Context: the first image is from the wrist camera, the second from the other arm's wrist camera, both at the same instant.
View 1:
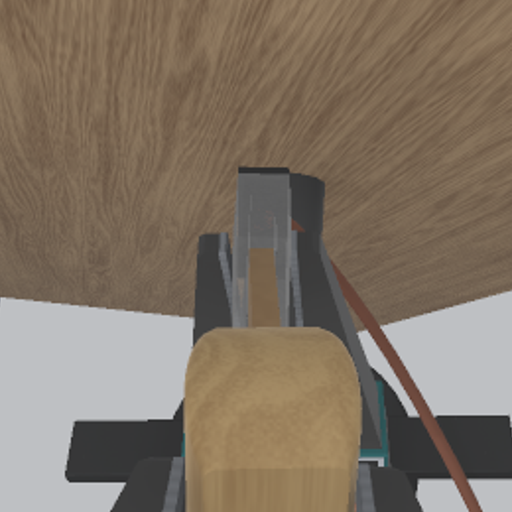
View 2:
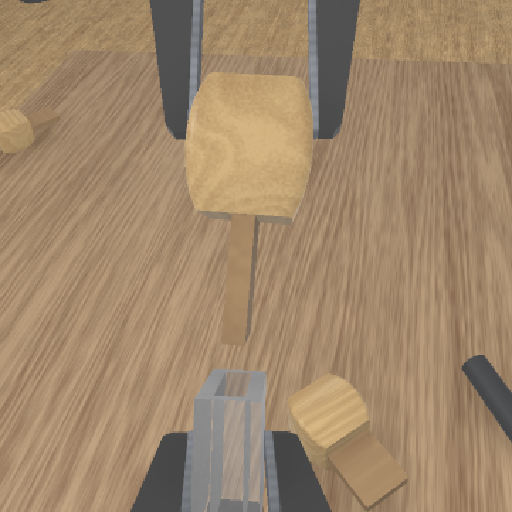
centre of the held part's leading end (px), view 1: (259, 294)
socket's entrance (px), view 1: (260, 298)
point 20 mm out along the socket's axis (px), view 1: (258, 377)
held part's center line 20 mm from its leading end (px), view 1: (265, 378)
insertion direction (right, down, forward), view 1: [0.01, -0.39, 0.92]
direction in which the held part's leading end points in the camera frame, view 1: [-0.04, -0.39, 0.92]
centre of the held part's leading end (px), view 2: (237, 338)
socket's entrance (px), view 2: (234, 383)
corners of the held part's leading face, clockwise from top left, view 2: (230, 331), (250, 333), (244, 346), (221, 344)
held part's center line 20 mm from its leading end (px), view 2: (246, 227)
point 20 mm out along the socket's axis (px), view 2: (237, 264)
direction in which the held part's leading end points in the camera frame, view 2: [-0.08, 0.99, -0.14]
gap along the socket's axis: 6.7 mm
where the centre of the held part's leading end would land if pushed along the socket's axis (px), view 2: (236, 376)
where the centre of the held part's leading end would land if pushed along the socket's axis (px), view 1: (260, 271)
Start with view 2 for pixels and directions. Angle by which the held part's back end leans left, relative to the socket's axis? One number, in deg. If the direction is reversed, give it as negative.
-3
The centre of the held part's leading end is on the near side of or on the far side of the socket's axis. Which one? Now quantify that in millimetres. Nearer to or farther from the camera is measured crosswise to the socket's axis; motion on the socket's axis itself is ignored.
5.8 mm to the far side
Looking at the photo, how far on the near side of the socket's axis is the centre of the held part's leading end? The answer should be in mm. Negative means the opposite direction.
-5.8
